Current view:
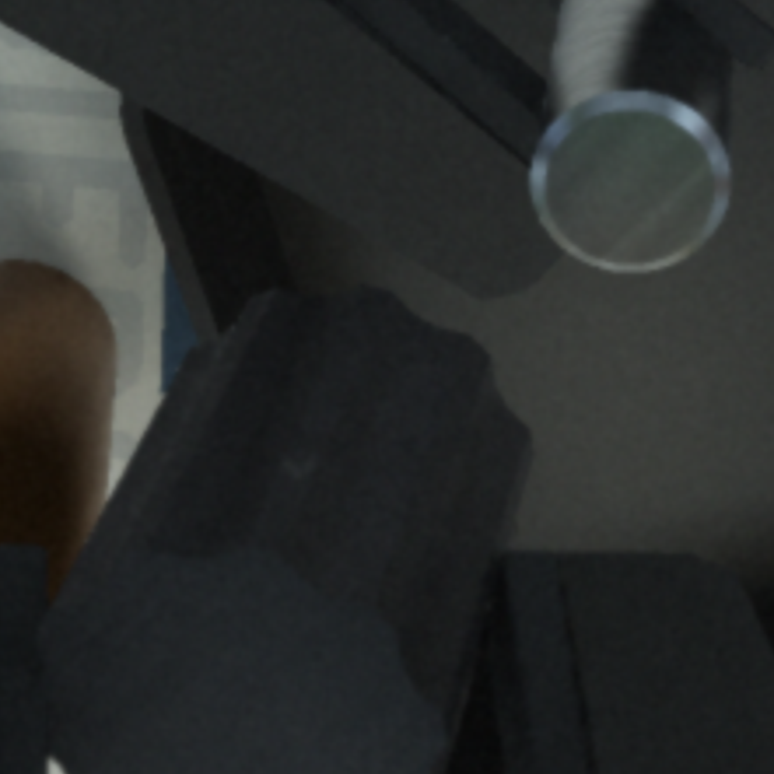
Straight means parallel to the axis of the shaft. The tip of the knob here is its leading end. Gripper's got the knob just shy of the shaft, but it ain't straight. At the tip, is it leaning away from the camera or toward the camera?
Toward

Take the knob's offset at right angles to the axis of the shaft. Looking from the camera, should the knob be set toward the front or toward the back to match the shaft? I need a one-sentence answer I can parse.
It should be set toward the front.

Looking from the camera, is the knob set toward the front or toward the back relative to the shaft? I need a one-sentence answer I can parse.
It is set toward the back.

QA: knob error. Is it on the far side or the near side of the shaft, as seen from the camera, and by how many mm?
Far side, 10.9 mm

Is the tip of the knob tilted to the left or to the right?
The tip is tilted to the right.

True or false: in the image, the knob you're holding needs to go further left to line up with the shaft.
False

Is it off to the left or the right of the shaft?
left
